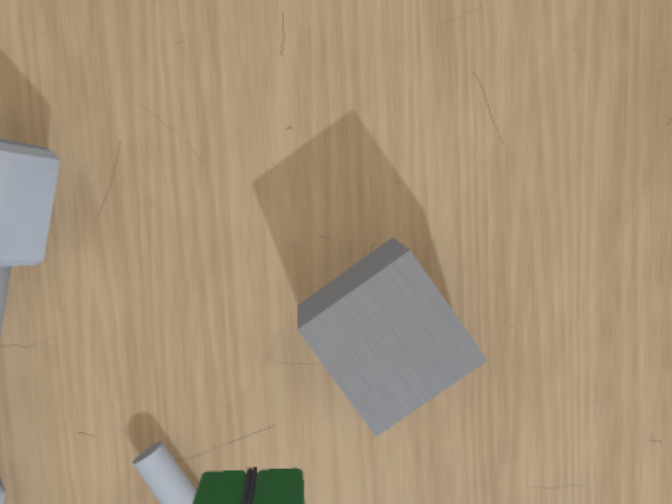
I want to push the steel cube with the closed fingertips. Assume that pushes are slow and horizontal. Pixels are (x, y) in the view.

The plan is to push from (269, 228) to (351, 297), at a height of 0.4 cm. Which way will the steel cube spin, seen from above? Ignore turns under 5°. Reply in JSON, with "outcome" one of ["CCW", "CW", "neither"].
{"outcome": "neither"}
